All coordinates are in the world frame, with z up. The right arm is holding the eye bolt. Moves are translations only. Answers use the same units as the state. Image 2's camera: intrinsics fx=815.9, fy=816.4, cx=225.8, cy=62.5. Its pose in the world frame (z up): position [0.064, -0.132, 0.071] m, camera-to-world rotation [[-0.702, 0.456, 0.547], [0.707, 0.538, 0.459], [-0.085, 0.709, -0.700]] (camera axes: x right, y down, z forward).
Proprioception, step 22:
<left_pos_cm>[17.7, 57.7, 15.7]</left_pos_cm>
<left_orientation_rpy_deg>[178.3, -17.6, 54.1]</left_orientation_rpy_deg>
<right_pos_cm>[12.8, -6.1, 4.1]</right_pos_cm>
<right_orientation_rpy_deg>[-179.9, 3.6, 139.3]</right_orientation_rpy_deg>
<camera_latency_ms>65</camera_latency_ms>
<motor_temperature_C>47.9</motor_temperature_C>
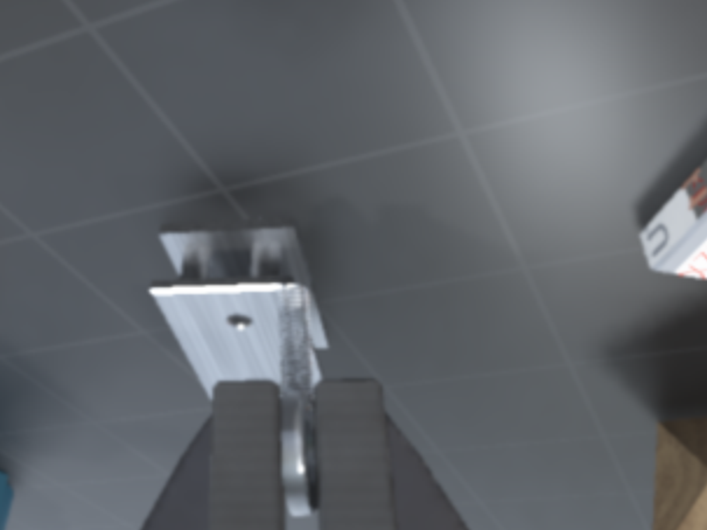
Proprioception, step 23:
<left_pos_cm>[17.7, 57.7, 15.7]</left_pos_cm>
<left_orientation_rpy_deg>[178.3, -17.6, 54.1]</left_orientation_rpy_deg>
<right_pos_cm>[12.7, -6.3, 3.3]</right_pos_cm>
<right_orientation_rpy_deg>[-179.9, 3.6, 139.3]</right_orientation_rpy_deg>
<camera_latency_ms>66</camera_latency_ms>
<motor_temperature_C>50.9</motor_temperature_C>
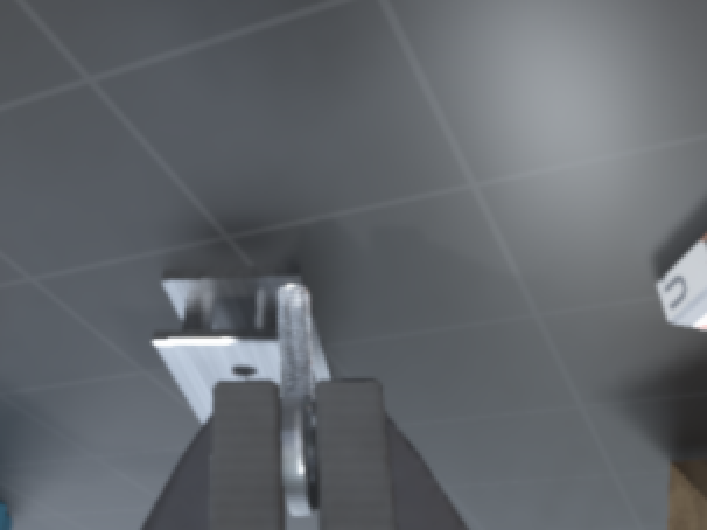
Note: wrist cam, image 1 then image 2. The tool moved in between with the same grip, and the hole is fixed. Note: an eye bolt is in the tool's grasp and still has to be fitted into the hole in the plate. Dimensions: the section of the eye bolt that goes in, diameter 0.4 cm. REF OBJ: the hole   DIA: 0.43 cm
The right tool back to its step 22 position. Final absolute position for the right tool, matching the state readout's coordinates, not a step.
[12.8, -6.1, 4.1]
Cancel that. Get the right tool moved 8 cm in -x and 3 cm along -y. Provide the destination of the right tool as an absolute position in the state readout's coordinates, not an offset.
[4.7, -9.3, 3.3]
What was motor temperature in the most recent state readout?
50.9 C
